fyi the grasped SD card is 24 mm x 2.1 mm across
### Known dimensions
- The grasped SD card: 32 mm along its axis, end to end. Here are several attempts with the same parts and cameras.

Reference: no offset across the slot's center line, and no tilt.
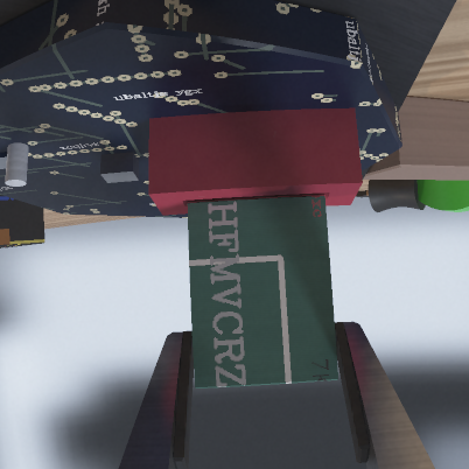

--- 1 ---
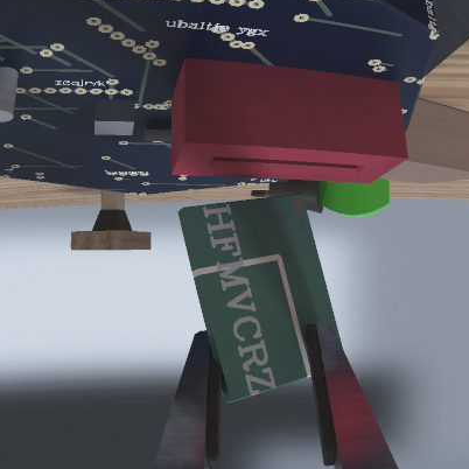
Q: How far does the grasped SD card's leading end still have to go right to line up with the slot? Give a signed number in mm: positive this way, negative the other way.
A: 8.0

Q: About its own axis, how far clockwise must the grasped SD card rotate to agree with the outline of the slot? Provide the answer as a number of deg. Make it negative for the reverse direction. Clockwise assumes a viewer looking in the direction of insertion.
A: -13

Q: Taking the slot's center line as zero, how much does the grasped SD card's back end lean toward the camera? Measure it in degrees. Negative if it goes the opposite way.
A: -4

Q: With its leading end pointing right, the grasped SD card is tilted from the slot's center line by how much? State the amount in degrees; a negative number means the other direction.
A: -11

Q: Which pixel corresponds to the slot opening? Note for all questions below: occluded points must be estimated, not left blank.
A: (289, 164)

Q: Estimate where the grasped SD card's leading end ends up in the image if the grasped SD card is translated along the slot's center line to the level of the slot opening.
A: (242, 185)

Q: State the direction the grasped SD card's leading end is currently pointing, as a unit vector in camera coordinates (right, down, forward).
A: [-0.25, -0.97, 0.05]

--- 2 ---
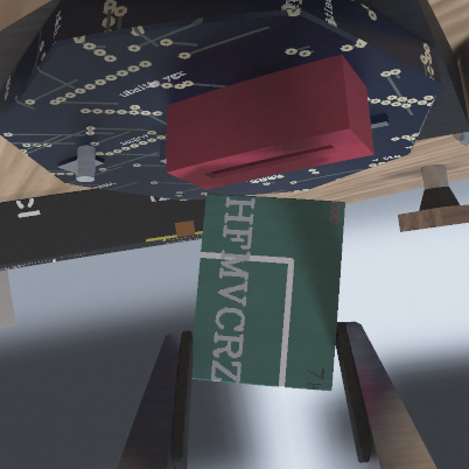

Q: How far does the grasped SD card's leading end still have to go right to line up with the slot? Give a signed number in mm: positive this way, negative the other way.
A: -0.9

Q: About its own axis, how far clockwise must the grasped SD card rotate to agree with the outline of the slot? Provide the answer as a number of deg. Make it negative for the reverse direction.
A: -21

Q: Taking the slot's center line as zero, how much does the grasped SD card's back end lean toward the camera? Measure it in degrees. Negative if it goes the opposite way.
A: -4

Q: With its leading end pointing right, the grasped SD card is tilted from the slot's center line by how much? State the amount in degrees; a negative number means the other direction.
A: 8

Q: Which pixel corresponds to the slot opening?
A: (268, 162)

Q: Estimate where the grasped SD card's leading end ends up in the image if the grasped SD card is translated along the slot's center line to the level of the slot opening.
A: (273, 157)

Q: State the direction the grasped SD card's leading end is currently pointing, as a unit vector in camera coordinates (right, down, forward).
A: [0.08, -0.99, 0.07]

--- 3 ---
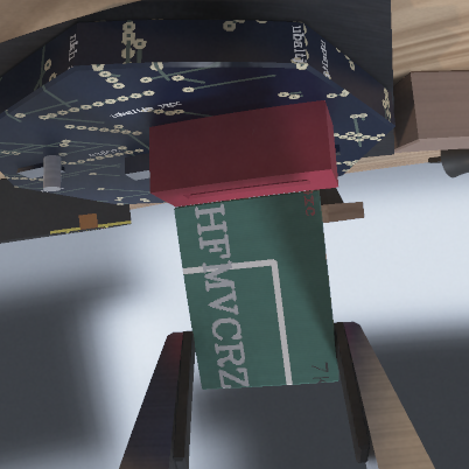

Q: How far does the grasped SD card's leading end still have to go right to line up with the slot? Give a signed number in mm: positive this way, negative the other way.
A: 0.3

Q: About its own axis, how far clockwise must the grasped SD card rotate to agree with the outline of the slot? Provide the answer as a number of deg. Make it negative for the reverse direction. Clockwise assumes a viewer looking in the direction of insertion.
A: -1

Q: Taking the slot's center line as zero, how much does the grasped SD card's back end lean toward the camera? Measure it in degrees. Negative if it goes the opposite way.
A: -15

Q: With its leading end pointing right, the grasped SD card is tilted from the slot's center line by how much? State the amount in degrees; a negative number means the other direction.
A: -4

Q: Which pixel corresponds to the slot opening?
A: (246, 189)

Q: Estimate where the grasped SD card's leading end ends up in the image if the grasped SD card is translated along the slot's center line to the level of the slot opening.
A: (243, 158)

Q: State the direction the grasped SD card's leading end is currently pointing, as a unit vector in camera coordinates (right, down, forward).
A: [-0.11, -0.97, -0.19]

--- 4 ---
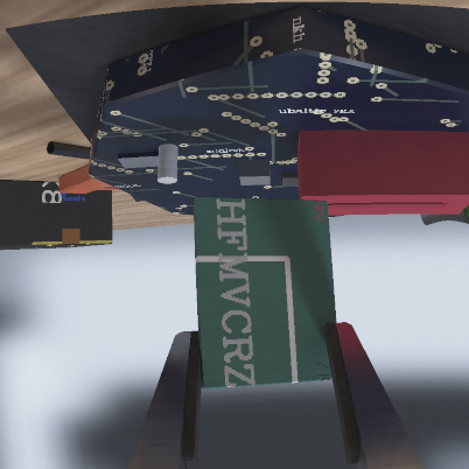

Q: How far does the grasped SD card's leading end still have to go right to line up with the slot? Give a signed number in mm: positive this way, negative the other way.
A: 23.5

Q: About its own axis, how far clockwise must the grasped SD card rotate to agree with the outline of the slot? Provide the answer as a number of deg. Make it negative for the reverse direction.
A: -18

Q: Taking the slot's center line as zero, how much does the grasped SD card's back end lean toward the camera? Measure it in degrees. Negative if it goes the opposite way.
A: -2

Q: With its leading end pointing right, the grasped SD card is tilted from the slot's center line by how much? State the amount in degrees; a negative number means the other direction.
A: -2

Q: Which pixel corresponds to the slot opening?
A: (386, 205)

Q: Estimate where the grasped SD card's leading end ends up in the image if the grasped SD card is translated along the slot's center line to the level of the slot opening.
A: (261, 182)

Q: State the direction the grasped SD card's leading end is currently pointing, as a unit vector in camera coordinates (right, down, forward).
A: [-0.07, -0.99, 0.13]

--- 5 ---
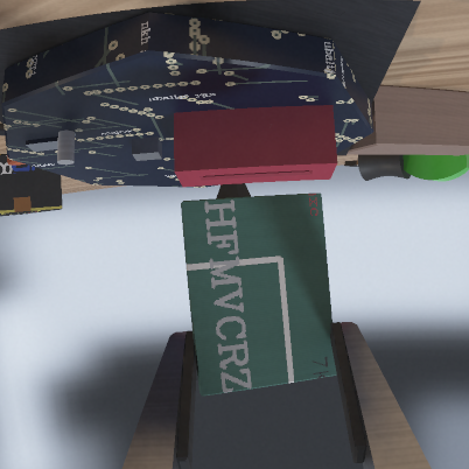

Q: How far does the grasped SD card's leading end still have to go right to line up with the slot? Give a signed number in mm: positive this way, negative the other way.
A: 1.0

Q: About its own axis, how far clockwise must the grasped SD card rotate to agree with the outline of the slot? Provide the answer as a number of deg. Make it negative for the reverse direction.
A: -15

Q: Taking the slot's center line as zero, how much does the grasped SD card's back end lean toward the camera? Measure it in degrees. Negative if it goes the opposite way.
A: -7

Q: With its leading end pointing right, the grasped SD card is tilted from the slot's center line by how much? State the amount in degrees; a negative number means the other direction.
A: -2

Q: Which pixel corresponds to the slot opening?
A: (256, 175)

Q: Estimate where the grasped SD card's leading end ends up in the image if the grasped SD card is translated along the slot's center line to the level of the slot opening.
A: (249, 125)

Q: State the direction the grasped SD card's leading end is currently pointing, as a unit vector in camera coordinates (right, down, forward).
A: [-0.09, -0.99, -0.06]
